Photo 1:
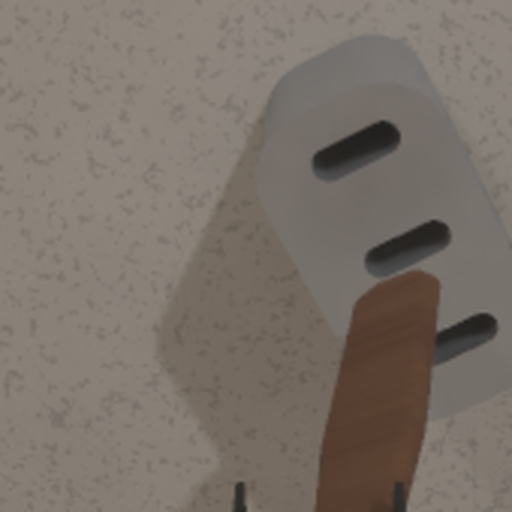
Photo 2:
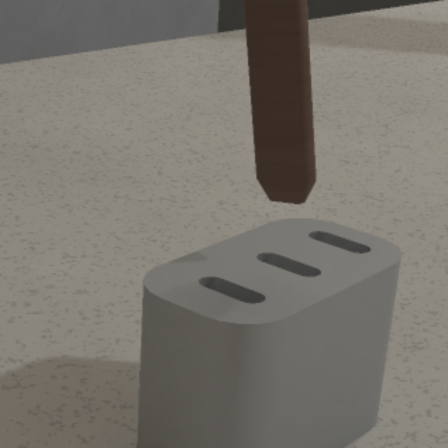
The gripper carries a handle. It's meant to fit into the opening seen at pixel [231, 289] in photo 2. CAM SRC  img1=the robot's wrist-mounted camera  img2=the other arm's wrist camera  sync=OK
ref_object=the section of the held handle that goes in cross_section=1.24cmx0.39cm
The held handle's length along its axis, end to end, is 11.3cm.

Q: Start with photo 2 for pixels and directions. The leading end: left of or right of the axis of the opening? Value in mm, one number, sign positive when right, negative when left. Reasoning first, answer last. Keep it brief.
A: Leading end at [287, 201], opening at [231, 289]
Gap along the axis ≈ 11.6 mm
Pushed straight in, it lands at [281, 260]
Its miss has a component of 47.2 px right
Scale that way ≈ 5.59 px/mm
Offset = 47.2 / 5.59 = 8.4 mm
Final answer: 8.4
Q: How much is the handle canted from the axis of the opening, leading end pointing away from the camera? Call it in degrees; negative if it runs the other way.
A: -5
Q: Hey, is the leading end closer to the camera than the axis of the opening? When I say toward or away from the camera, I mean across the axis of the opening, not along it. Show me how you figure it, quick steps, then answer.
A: Photo 2: leading end at [287, 201], opening at [231, 289]
Photo 1: leading end at [399, 283], opening at [456, 340]
Let g be the gap along the axis, d the offset away from photo 2's camera, and s the offset to the right in photo 2
s ≈ 8.4 mm
In photo 2 it looks 16.7 mm out along the axis: 0.91 g + 0.4 d - 0.01 s = 16.7
In photo 1 it looks -9.5 mm out along the axis: 0.45 g - 0.6 d - 0.66 s = -9.5
Solving: g = 11.7 mm, d = 15.4 mm
Final answer: no
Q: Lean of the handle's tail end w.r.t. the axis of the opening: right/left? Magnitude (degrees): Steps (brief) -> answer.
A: Leading end at [287, 201]
30 mm back along its center line: [276, 30]
If it were straight, that would be at [304, 31]
The difference has a component of 27.3 px left
At about 5.92 px/mm, that's 27.3 / 5.92 = 4.6 mm
Its tail end leans asin(4.6 / 30) = 9° that way, so its leading end points right
Final answer: 9° left
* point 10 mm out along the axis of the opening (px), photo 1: [463, 370]
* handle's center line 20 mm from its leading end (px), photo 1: [386, 361]
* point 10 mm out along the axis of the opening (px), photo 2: [235, 235]
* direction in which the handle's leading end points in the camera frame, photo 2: [0.10, 0.93, 0.36]
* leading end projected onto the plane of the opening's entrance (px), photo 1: [394, 252]
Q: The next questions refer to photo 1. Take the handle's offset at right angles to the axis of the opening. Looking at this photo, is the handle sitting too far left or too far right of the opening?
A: It's sitting too far left.
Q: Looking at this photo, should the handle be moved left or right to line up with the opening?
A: It should be moved right.
